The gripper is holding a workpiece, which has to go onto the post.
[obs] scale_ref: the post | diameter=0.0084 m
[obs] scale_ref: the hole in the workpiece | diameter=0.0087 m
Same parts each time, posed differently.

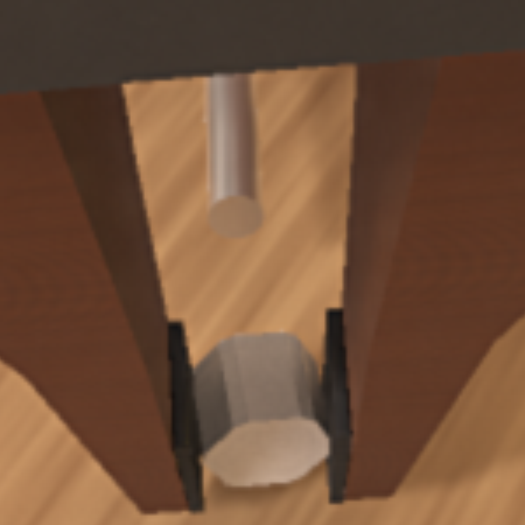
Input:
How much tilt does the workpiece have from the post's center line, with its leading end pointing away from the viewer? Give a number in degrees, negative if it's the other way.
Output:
-5

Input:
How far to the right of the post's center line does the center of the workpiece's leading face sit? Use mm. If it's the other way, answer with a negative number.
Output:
1

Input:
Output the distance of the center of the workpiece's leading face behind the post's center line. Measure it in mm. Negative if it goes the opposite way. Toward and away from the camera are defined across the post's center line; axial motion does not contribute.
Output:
0
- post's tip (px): x=236, y=217

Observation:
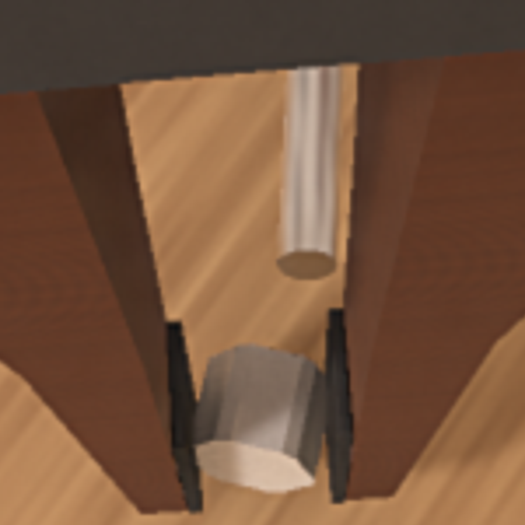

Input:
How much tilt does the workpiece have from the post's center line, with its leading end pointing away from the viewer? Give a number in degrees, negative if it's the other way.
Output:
0

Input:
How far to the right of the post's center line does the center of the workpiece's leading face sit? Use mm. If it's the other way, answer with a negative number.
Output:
-4
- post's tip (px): x=307, y=265

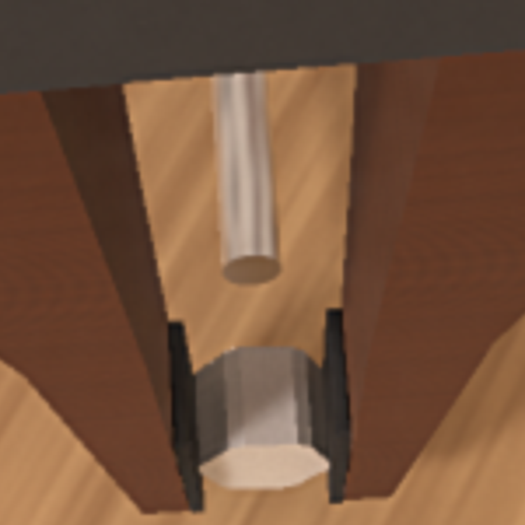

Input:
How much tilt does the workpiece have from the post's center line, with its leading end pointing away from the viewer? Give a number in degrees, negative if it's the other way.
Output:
0

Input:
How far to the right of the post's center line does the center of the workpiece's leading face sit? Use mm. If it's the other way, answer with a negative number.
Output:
0

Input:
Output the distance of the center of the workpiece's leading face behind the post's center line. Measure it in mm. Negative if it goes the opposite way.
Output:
0
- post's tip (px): x=252, y=270

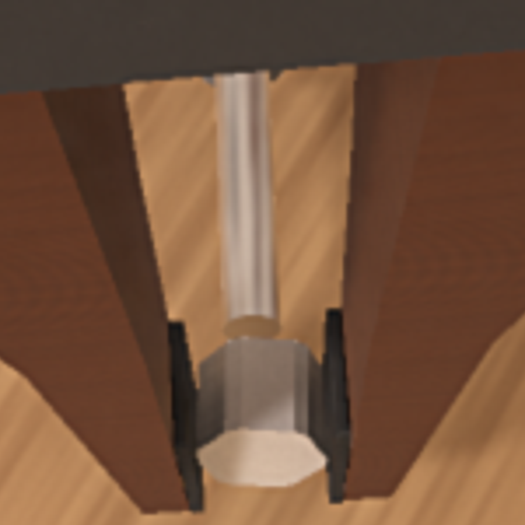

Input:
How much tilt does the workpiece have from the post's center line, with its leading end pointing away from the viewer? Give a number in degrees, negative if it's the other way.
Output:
4

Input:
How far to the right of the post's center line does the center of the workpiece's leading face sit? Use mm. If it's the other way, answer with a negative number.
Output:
1

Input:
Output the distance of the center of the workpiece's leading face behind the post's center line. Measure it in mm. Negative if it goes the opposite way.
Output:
-4
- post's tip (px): x=252, y=329

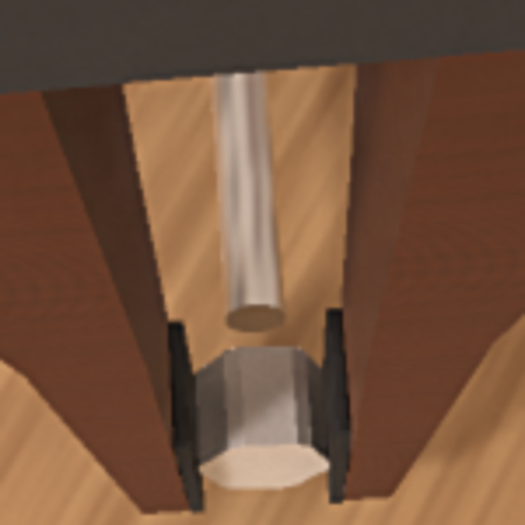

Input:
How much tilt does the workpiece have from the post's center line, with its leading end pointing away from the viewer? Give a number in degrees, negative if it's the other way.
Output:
0

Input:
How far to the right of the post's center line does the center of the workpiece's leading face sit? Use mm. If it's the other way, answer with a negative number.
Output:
0

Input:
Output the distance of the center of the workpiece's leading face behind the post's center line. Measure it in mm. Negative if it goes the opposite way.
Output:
0
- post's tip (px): x=255, y=318

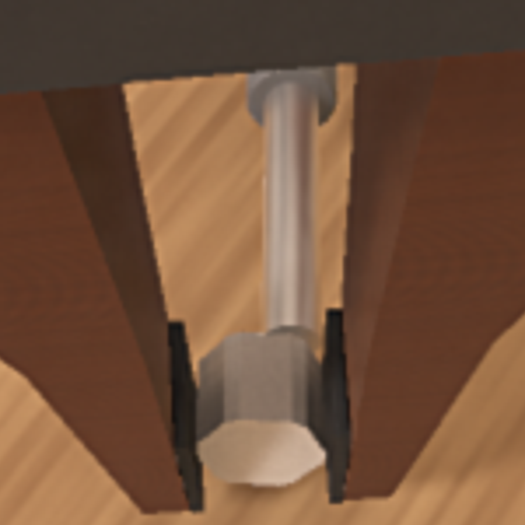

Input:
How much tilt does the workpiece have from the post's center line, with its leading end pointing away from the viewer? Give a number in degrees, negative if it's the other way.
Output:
0

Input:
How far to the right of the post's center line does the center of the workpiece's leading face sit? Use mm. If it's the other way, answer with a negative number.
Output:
-4

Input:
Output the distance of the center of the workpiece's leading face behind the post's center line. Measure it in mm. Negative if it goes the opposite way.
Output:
0
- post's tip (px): x=290, y=343

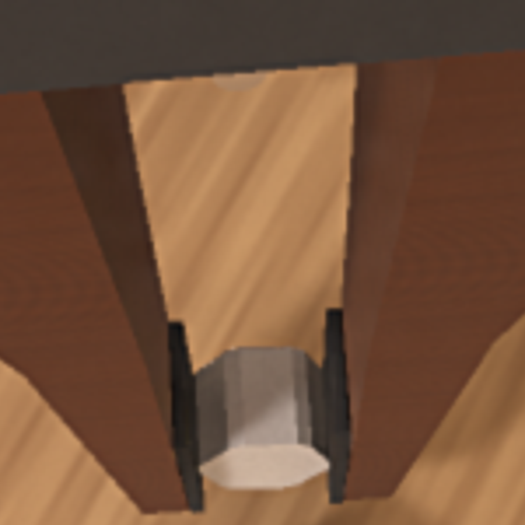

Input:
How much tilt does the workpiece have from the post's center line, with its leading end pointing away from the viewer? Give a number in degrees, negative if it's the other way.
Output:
0

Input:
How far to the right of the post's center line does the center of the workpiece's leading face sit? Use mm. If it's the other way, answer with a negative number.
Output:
0

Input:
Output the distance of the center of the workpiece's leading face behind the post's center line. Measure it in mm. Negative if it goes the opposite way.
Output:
0
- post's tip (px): x=239, y=72

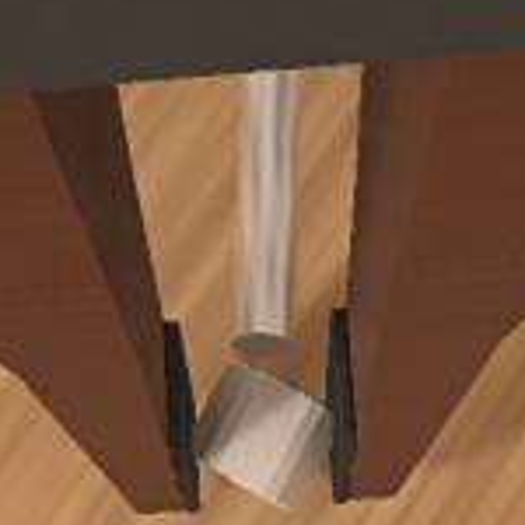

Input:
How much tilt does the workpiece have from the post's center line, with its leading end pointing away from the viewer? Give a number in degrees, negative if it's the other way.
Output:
-14

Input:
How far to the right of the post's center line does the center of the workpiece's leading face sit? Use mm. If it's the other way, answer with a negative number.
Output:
4
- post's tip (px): x=261, y=345
